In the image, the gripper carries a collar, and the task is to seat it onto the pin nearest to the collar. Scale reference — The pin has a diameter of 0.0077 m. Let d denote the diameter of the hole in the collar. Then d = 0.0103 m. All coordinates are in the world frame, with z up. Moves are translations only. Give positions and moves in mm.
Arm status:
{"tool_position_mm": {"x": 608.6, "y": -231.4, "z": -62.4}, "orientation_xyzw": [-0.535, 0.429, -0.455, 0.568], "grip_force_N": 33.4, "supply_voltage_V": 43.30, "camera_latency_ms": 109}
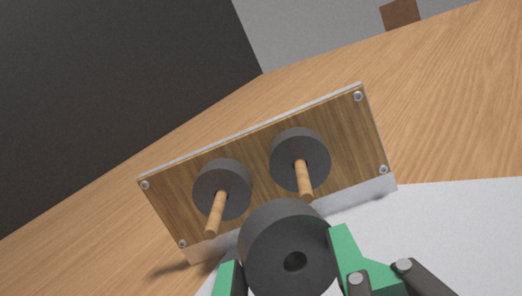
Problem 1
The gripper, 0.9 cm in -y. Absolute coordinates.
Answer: {"x": 608.6, "y": -240.4, "z": -62.4}
